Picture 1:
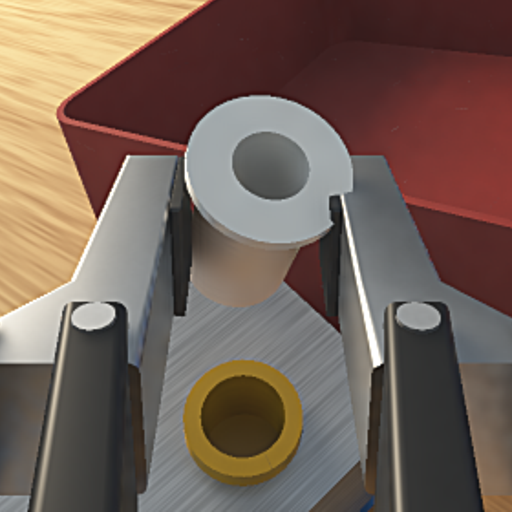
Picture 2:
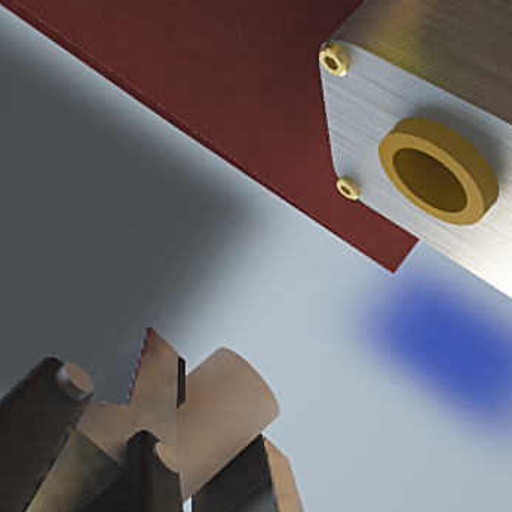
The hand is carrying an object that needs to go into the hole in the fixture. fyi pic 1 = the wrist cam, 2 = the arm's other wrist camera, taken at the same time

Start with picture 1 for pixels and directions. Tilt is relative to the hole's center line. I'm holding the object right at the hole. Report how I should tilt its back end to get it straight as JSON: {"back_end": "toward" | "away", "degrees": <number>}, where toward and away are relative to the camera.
{"back_end": "away", "degrees": 11}
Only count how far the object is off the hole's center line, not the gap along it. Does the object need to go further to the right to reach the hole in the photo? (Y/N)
Y
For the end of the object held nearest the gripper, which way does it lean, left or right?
right
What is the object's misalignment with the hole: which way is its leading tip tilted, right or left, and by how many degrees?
Left, 10 degrees
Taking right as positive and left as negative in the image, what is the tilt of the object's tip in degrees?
-10°
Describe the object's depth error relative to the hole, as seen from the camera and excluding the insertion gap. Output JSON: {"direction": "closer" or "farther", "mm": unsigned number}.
{"direction": "farther", "mm": 1}
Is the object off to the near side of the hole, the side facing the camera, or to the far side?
far
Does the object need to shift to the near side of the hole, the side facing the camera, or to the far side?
near
